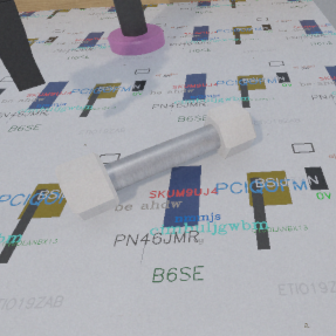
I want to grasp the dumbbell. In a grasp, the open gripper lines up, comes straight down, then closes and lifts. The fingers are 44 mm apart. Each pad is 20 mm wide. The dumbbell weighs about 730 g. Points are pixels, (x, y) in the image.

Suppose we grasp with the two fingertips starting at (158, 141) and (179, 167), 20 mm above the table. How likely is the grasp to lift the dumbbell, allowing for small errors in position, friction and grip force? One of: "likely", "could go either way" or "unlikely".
likely
